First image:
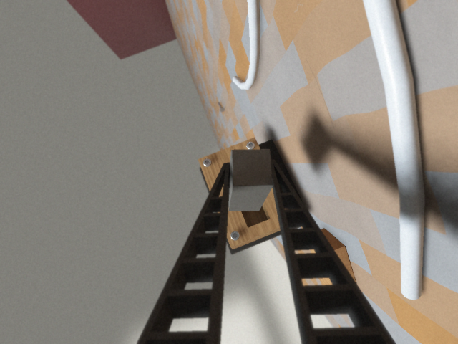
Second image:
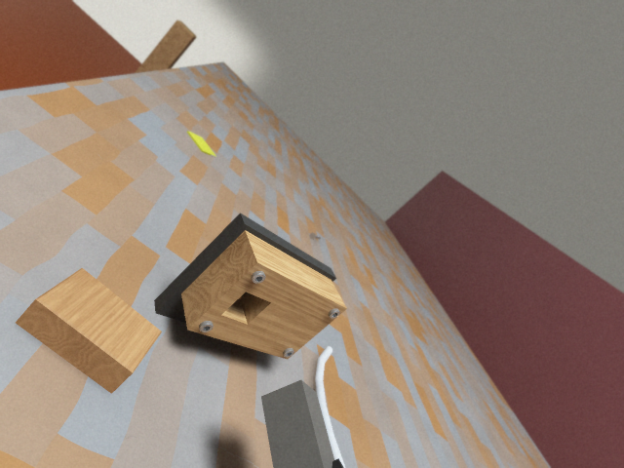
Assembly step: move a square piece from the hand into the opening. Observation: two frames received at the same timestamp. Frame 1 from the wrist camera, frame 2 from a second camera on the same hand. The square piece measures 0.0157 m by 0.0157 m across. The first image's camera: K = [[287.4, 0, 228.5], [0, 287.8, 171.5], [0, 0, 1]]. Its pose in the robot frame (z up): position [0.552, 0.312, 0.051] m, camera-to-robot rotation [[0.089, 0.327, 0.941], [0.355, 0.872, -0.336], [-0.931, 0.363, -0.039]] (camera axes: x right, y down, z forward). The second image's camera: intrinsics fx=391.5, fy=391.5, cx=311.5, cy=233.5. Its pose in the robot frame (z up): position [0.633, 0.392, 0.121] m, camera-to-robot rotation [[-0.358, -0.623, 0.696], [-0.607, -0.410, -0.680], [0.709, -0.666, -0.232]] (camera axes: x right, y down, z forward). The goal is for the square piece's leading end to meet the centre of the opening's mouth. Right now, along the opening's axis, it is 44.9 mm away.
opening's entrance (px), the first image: [254, 212]
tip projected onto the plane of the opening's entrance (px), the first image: [245, 212]

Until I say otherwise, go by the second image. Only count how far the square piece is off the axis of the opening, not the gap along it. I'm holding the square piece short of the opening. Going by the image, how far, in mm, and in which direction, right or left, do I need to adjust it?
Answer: 5.3 mm, left

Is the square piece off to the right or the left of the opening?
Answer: It's off to the right.
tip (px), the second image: [289, 393]

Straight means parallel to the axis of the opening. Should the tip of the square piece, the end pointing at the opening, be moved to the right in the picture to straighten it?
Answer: No

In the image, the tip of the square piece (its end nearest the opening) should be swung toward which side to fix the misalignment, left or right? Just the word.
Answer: left
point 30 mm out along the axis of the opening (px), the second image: [265, 366]
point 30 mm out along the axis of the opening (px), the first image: [254, 201]
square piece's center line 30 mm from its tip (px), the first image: [249, 175]

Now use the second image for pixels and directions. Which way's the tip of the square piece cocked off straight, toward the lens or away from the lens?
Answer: Toward

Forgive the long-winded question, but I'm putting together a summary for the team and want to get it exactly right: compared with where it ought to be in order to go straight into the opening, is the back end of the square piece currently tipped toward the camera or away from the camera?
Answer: Away
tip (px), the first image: [243, 196]
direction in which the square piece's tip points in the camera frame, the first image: [-0.04, 0.37, 0.93]

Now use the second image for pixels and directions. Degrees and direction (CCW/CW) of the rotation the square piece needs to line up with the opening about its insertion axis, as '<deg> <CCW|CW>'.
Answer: 19 CCW

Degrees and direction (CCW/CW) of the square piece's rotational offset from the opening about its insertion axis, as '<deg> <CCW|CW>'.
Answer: 19 CW
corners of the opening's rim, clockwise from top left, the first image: [238, 205], [260, 196], [270, 218], [247, 227]
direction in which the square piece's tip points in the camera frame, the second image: [-0.26, -0.71, 0.66]
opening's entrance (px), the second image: [246, 308]
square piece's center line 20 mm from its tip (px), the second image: [302, 452]
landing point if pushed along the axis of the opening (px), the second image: [257, 302]
